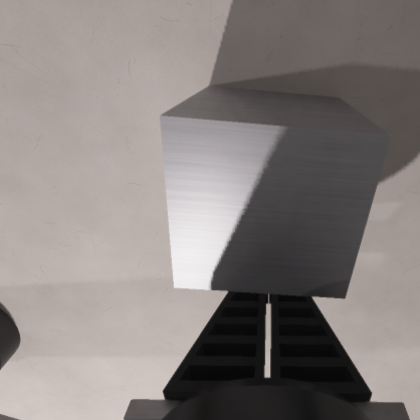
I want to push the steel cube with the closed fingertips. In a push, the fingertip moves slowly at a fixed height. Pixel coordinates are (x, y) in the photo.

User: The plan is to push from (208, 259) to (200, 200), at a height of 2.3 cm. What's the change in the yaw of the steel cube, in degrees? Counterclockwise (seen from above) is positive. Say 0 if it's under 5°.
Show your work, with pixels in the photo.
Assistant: In the photo, it goes mostly up.
The center of mass is at (268, 178). Projected to the push's height, it's at (268, 170).
The push's line passes left of the center of mass.
Pushing up, left of the center of mass, turns it clockwise.
Answer: -15
